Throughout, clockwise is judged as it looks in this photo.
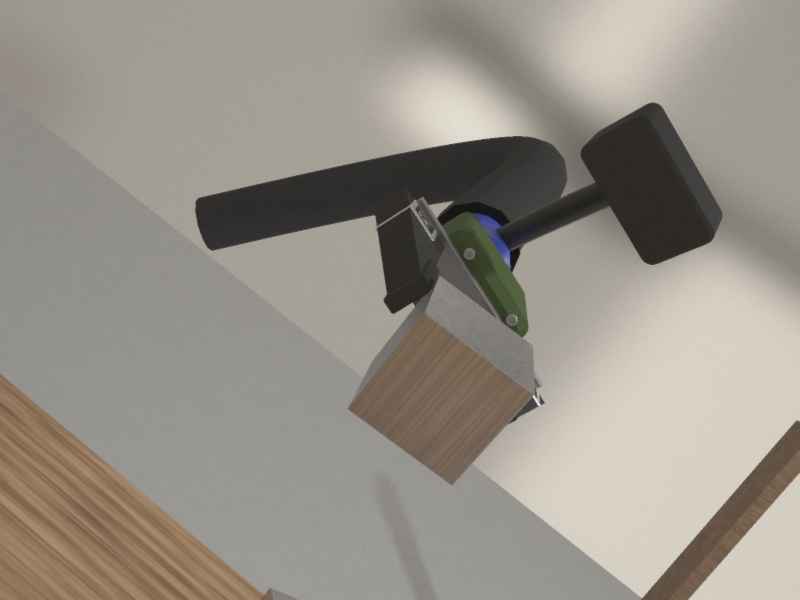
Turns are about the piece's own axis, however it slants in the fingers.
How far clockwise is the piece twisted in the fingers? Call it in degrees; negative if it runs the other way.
-20

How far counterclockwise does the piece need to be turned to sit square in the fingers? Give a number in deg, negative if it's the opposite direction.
-20
